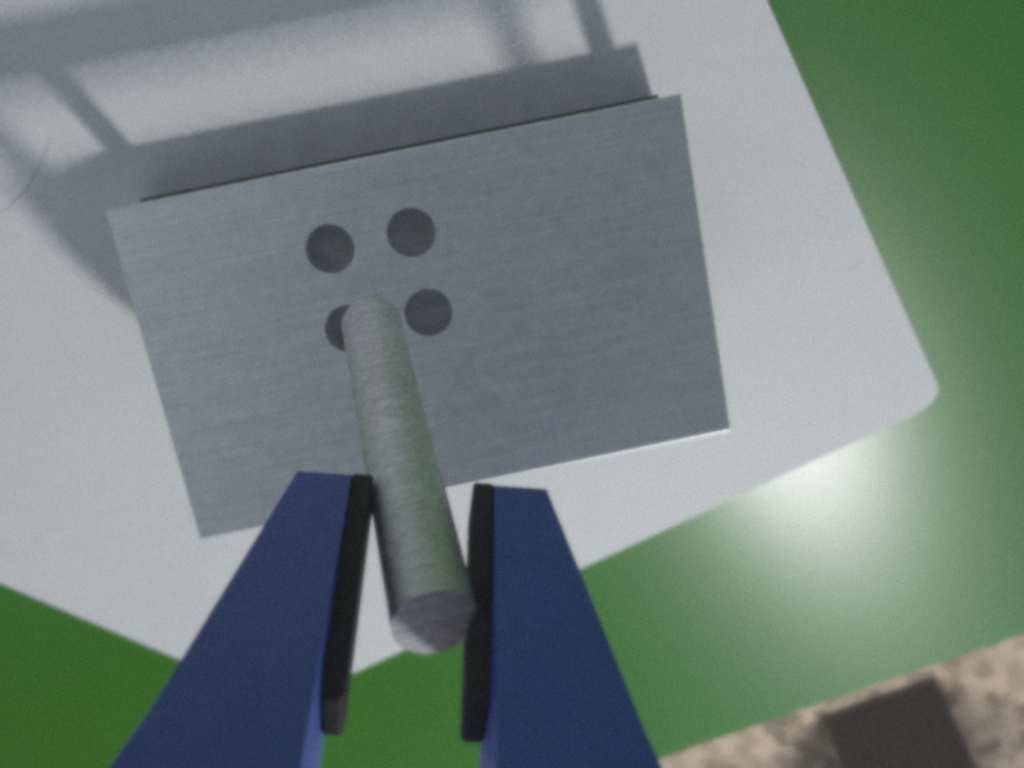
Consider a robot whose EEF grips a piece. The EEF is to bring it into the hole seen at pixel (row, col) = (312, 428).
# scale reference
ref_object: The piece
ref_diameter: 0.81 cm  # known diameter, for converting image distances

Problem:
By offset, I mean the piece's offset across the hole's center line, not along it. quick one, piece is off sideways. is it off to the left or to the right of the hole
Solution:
to the left

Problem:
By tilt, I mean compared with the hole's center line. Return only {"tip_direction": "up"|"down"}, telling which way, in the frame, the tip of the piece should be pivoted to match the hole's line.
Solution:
{"tip_direction": "down"}

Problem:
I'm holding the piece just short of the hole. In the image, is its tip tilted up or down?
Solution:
Up

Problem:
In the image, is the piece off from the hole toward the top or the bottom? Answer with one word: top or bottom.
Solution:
top

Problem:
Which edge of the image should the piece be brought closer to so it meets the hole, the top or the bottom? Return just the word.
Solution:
bottom

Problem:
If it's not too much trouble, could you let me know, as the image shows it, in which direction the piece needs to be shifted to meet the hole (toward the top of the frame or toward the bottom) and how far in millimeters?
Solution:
Toward the bottom of the frame, 8 mm

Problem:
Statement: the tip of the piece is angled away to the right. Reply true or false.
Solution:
false
